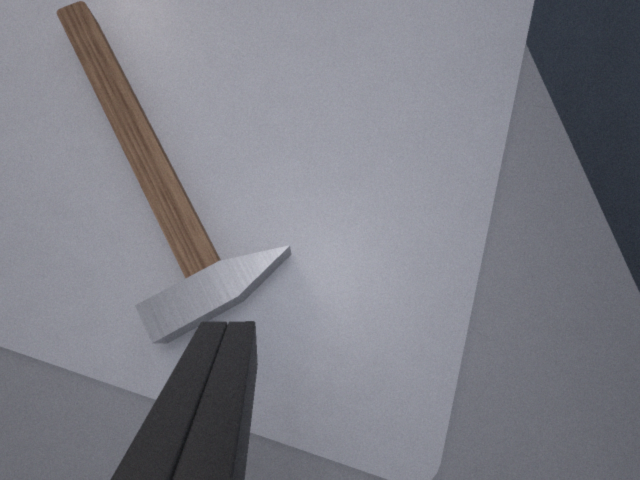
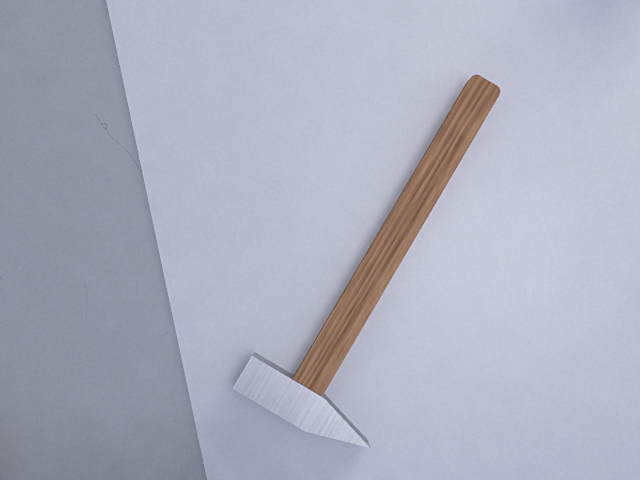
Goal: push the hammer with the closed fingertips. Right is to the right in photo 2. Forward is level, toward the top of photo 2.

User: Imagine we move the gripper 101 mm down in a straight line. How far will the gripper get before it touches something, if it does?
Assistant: All the way
